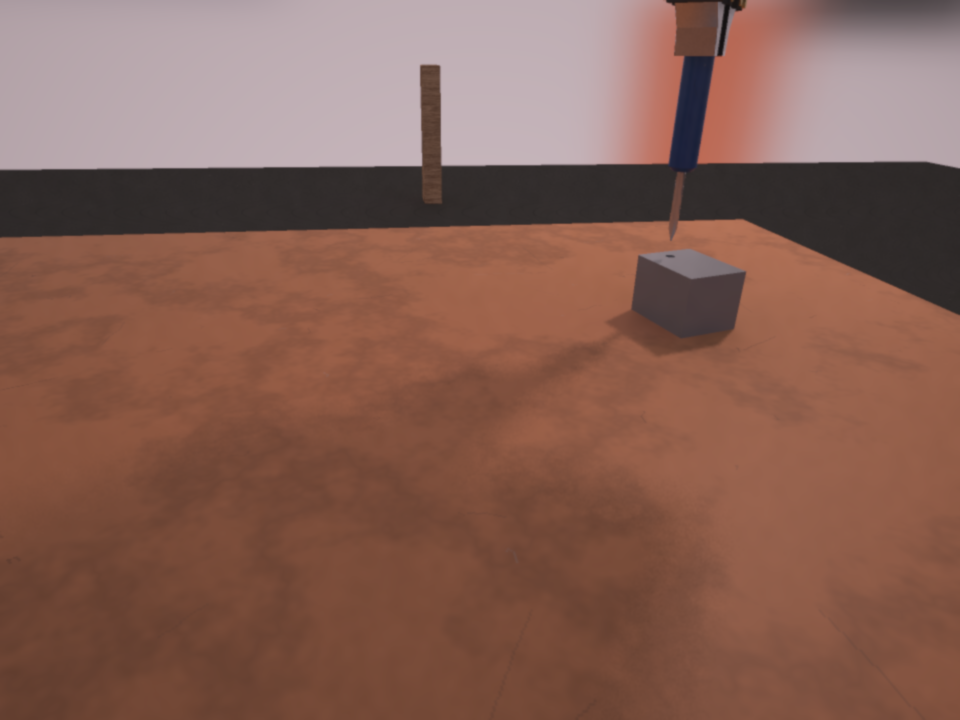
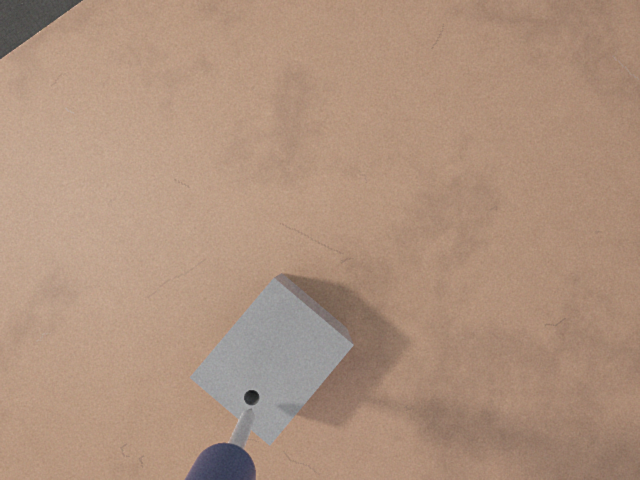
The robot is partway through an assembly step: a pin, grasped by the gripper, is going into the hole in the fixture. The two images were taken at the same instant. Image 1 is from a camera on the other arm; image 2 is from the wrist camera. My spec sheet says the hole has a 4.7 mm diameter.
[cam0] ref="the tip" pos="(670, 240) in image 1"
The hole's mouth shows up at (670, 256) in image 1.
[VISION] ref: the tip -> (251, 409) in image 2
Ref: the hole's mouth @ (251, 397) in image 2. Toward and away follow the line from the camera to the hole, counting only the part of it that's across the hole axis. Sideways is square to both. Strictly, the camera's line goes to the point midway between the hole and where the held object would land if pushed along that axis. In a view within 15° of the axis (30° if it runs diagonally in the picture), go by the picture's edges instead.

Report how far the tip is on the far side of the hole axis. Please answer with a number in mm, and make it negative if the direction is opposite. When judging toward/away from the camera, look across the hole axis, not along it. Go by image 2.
0
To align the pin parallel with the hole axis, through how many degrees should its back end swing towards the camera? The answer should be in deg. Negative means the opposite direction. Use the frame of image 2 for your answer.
0
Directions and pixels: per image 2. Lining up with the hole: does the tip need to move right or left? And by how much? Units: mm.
left, 1 mm
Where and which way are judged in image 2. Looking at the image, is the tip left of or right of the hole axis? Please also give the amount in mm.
right, 1 mm
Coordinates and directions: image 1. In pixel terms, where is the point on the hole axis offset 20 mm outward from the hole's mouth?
(676, 215)
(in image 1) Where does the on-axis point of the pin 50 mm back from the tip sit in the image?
(687, 130)
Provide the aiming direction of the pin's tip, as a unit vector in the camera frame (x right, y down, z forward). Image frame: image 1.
[-0.02, 0.90, 0.44]
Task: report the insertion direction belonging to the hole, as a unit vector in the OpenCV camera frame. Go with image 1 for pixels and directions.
[-0.02, 0.90, 0.44]
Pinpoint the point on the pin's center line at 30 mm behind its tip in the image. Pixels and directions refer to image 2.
(229, 463)
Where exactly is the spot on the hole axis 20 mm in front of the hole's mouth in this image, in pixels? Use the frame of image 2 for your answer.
(239, 425)
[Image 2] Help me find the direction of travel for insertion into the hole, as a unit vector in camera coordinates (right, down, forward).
[-0.01, 0.03, 1.00]
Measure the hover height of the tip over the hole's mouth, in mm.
8 mm
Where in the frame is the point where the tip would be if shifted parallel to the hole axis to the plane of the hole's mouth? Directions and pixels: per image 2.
(255, 399)
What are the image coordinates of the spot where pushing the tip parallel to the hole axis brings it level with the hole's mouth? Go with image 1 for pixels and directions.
(668, 256)
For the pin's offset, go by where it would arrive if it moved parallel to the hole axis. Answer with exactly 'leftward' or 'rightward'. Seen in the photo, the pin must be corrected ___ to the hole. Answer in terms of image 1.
rightward
